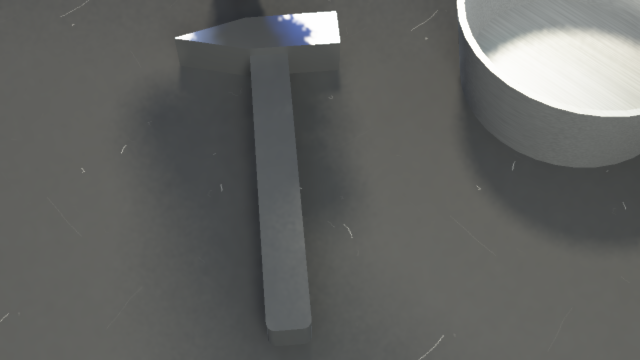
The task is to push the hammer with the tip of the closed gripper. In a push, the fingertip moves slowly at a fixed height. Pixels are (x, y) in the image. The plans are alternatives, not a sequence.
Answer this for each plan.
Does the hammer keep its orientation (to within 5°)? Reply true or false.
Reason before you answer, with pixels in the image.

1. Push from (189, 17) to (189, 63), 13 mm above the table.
Center of mass: (274, 59)
Looking along the push, its line passes 45 mm right of the center of mass.
Pushing on the right turns it counterclockwise.
Answer: false

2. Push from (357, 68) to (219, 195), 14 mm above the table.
Center of mass: (274, 59)
Looking along the push, its line passes 40 mm left of the center of mass.
Pushing on the left turns it clockwise.
Answer: false

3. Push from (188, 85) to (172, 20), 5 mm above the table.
Center of mass: (274, 59)
Looking along the push, its line passes 47 mm left of the center of mass.
Pushing on the left turns it clockwise.
Answer: false

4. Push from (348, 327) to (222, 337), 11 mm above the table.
Center of mass: (274, 59)
Looking along the push, its line passes 159 mm left of the center of mass.
Pushing on the left turns it clockwise.
Answer: false

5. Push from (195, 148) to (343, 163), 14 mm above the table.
Center of mass: (274, 59)
Looking along the push, its line passes 65 mm right of the center of mass.
Pushing on the right turns it counterclockwise.
Answer: false

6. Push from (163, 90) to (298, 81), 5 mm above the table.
Center of mass: (274, 59)
Looking along the push, its line passes 11 mm right of the center of mass.
Pushing on the right turns it counterclockwise.
Answer: false

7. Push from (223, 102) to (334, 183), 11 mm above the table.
Center of mass: (274, 59)
Looking along the push, its line passes 39 mm right of the center of mass.
Pushing on the right turns it counterclockwise.
Answer: false

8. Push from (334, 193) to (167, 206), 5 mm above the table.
Center of mass: (274, 59)
Looking along the push, its line passes 84 mm left of the center of mass.
Pushing on the left turns it clockwise.
Answer: false
